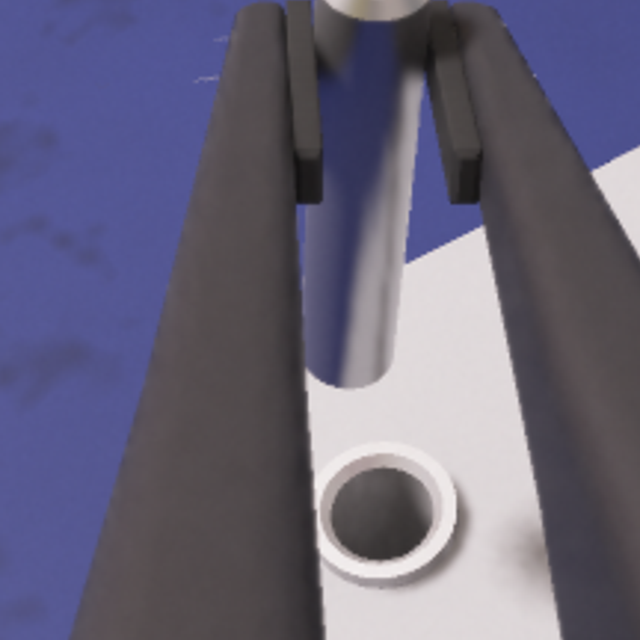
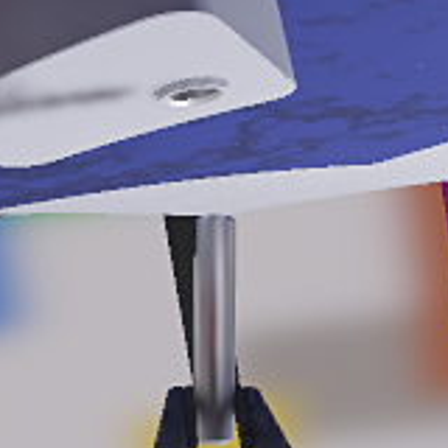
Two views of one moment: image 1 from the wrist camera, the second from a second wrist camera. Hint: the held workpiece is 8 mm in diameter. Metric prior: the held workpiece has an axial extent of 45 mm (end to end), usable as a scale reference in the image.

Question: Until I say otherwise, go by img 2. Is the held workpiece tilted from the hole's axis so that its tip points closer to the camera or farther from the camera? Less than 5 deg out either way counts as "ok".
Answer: ok
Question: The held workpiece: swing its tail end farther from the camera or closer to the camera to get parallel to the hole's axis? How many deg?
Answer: Farther, 2 deg
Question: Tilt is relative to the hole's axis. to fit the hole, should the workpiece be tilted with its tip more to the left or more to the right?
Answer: left
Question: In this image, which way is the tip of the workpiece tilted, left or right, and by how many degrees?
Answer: Right, 10 degrees
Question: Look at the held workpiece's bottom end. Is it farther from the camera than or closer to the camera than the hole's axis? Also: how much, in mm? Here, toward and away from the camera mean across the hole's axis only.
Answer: Farther, 0.1 mm
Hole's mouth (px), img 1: (380, 507)
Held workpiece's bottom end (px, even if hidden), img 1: (346, 356)
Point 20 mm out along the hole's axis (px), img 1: (353, 388)
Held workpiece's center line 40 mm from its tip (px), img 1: (371, 25)
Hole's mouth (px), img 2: (193, 97)
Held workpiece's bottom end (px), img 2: (215, 216)
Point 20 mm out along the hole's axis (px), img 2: (211, 192)
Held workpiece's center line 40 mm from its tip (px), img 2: (214, 415)
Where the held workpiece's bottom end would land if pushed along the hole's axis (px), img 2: (193, 97)
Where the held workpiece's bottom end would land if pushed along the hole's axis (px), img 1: (380, 507)
